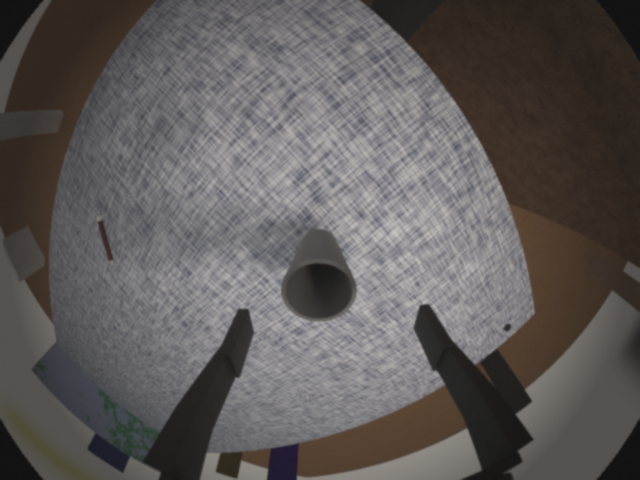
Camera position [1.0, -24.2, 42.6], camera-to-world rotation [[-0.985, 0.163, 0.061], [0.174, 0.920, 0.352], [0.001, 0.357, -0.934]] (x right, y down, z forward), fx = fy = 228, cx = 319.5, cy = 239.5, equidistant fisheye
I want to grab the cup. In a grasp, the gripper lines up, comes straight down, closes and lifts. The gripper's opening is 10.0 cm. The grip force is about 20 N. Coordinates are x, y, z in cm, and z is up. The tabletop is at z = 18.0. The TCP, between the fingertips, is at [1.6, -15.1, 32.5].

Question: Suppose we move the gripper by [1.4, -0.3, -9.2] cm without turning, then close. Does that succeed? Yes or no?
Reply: Yes

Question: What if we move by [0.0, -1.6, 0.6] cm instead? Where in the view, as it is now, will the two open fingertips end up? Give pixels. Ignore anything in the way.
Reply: [239, 306] and [421, 303]

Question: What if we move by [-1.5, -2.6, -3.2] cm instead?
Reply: [272, 257] and [420, 254]

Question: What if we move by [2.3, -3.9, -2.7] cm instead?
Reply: [213, 250] and [367, 248]

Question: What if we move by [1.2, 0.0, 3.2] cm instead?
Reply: [217, 361] and [414, 360]

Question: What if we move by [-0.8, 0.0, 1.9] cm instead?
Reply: [257, 342] and [439, 334]

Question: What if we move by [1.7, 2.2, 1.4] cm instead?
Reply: [234, 362] and [394, 362]

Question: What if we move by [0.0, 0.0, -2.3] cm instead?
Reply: [260, 299] and [404, 296]

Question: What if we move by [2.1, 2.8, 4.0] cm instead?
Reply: [222, 399] and [398, 401]
